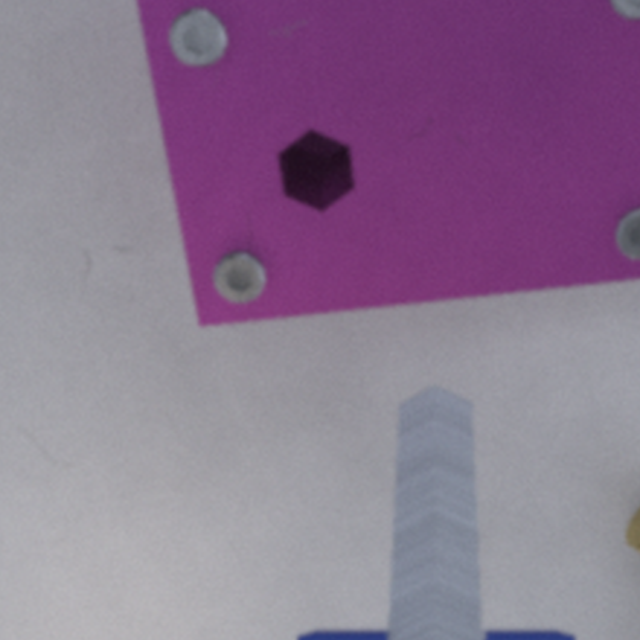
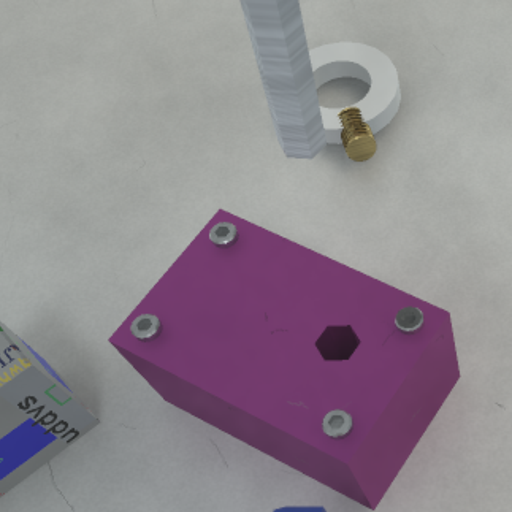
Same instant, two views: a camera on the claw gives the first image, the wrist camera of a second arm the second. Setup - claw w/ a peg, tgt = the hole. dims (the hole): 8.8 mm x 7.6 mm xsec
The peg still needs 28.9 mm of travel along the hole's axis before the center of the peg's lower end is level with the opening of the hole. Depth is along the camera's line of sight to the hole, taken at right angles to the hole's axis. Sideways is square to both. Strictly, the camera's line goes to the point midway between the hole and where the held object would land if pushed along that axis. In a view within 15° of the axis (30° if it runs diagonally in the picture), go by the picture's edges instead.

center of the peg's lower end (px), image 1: (436, 421)
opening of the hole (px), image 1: (316, 171)
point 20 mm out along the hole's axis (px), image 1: (312, 229)
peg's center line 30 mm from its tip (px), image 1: (436, 613)
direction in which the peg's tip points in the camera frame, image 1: [0.00, -0.58, 0.81]
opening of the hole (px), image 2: (337, 342)
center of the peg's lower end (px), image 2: (302, 143)
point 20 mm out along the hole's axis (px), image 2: (308, 276)
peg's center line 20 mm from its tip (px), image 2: (275, 25)
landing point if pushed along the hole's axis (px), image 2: (343, 259)
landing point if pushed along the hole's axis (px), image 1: (422, 311)
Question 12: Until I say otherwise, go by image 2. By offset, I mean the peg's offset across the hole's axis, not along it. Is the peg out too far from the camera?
Yes
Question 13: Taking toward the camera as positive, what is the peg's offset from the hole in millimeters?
-17.9 mm
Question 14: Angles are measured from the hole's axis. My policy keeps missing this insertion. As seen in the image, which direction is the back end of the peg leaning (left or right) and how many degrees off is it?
Right, 5 degrees
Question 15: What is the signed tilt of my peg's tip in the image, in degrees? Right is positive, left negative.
-5°
